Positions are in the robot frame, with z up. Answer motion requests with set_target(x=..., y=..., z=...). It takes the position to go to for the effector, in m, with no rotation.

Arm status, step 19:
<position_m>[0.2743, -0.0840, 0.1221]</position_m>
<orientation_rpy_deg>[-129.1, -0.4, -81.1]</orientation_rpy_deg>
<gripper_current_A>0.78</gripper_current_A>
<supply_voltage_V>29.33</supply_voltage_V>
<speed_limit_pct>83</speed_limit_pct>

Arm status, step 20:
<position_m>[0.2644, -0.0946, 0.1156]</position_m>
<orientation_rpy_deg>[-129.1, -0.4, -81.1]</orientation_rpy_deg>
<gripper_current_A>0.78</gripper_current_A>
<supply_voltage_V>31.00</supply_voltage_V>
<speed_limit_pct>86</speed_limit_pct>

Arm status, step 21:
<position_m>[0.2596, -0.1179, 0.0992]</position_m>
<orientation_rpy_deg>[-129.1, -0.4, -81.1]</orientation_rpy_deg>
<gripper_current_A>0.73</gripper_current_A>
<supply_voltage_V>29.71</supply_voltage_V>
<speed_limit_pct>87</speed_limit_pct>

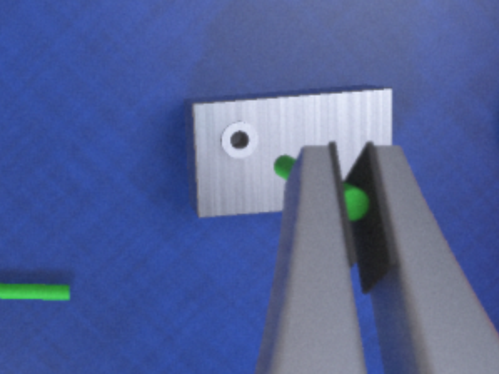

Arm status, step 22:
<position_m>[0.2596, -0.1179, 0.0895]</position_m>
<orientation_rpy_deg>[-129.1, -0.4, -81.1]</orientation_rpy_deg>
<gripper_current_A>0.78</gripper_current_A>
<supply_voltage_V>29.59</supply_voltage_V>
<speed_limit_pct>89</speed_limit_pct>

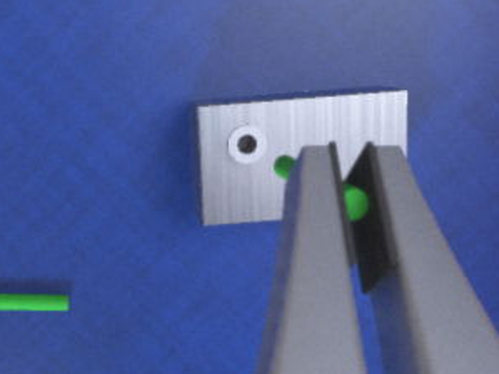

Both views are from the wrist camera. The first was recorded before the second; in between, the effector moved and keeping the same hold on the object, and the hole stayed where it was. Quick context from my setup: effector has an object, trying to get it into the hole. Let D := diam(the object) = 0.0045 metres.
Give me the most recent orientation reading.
[-129.1, -0.4, -81.1]
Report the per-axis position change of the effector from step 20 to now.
[-0.0048, -0.0233, -0.0261]
